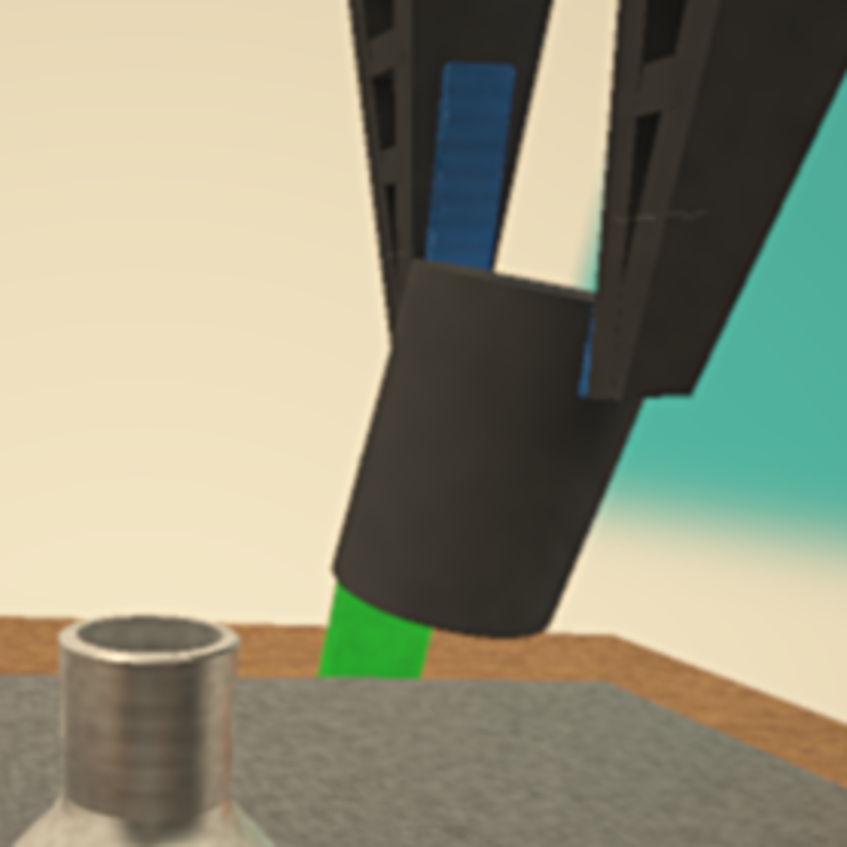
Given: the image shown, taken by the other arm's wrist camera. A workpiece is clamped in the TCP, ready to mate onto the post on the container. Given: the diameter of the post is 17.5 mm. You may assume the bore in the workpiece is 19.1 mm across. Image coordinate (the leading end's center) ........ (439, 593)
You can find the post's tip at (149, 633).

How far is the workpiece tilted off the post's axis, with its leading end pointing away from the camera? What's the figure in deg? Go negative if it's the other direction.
7

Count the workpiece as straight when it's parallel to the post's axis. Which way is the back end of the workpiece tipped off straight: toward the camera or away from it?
The back end is tipped toward the camera.

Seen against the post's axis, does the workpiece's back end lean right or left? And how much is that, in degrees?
9° right

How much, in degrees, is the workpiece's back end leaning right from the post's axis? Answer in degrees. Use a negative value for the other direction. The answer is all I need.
9

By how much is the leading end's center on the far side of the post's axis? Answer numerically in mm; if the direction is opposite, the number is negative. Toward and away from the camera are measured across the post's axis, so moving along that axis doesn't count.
9

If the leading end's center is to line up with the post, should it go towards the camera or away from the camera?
towards

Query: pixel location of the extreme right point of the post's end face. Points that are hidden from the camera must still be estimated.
(239, 638)

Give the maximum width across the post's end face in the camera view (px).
180

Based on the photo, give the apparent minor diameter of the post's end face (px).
46

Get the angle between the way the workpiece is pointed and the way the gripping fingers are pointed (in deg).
12

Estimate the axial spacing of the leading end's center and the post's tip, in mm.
3

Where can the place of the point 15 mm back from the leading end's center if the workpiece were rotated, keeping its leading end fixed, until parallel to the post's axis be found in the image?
(463, 430)

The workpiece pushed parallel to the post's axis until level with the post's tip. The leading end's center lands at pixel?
(434, 625)
